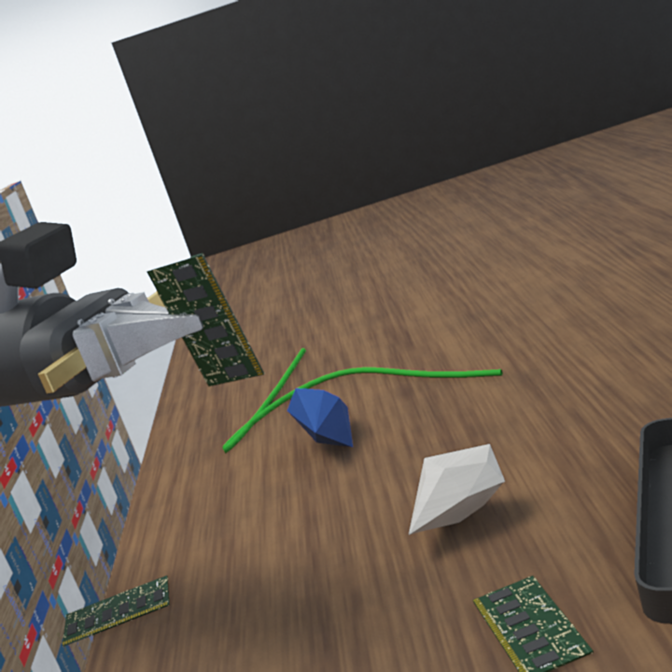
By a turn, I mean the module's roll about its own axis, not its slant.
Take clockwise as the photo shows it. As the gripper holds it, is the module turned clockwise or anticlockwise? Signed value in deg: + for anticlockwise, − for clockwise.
6

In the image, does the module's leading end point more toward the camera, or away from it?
Toward
